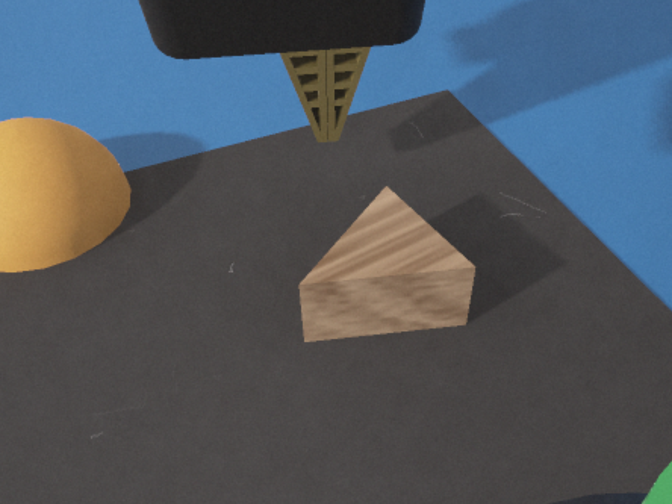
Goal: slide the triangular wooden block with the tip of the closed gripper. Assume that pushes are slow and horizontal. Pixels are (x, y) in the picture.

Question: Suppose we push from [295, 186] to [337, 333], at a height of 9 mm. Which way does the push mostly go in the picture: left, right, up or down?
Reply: down

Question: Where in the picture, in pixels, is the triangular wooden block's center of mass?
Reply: [386, 273]

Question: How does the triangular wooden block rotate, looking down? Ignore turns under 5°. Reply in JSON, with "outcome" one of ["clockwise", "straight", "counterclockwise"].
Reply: {"outcome": "counterclockwise"}
